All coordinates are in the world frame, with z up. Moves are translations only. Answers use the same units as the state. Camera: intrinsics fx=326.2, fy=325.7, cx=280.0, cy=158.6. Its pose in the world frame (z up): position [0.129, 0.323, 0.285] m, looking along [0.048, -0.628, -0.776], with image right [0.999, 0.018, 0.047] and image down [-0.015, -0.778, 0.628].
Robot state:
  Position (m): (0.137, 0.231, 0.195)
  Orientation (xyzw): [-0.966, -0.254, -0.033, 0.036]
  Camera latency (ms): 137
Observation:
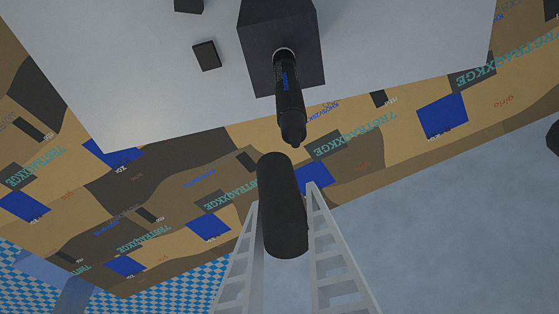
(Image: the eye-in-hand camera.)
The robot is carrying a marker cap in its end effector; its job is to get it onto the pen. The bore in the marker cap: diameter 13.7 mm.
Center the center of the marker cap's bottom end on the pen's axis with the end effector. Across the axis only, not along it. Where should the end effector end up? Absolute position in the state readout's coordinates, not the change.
(0.146, 0.242, 0.195)
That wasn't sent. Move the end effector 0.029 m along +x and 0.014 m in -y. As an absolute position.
(0.166, 0.217, 0.195)
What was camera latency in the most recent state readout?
137 ms
